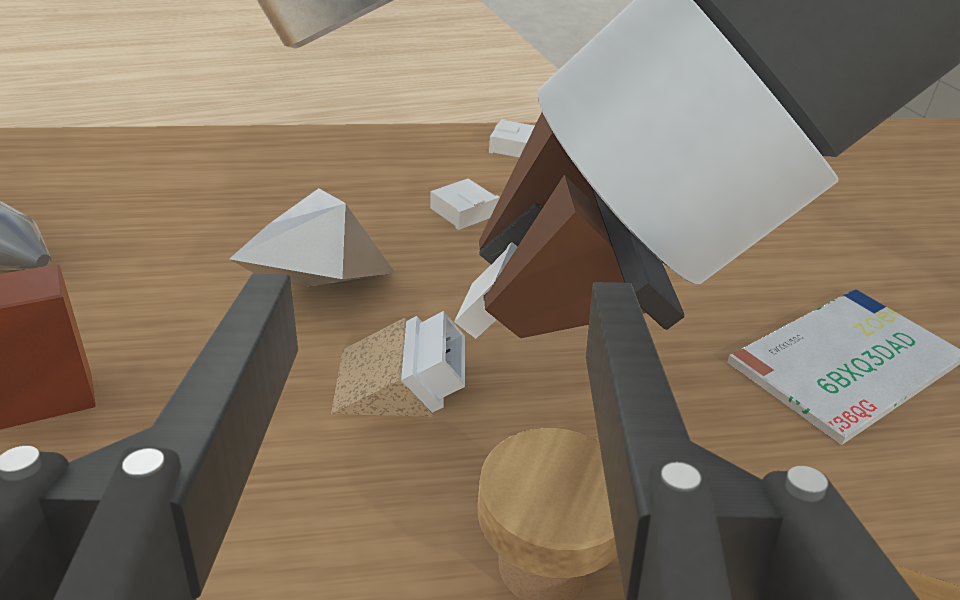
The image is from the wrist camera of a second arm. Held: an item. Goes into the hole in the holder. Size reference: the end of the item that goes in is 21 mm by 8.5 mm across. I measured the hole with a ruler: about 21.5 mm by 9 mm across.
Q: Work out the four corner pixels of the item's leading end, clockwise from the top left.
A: [471, 283], [492, 299], [475, 339], [453, 322]
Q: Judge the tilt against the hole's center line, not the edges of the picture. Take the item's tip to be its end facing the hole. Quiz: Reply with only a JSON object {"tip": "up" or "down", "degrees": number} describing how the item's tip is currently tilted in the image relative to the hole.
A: {"tip": "down", "degrees": 12.4}
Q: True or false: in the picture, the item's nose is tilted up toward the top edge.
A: False
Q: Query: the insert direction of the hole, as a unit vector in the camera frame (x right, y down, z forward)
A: [-0.84, 0.44, 0.31]
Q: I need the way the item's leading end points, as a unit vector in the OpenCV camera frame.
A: [-0.58, 0.56, 0.59]
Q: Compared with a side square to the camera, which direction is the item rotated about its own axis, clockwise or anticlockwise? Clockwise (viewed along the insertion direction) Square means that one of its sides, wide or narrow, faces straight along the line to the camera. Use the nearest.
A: Anticlockwise
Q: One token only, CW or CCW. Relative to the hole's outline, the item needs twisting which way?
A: CCW
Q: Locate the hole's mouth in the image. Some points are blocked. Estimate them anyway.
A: [453, 347]
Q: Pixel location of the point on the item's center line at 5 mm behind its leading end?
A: [482, 301]
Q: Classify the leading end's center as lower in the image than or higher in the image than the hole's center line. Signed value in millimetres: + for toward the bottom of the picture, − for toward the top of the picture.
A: -7.6
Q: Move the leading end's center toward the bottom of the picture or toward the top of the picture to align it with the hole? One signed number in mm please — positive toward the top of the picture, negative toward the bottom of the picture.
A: -7.6
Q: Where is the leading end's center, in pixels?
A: [473, 310]
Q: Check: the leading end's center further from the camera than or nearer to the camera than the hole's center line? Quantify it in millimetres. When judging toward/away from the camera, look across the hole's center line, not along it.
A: 4.8 mm nearer
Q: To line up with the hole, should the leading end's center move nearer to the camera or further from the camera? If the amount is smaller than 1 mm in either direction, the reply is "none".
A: Further
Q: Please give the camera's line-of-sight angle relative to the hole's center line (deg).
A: 68.6
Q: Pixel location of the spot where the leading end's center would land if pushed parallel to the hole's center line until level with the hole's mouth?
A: [438, 329]
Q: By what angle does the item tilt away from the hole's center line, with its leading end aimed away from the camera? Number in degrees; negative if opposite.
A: 19.9
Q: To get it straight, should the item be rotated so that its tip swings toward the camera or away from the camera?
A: Toward the camera
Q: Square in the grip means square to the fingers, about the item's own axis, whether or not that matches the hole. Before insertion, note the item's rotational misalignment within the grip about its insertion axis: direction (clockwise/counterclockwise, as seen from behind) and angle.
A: Clockwise, 13.3°
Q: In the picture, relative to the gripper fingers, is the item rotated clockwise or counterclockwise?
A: It's rotated clockwise.
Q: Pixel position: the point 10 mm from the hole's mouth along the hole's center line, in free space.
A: [480, 334]
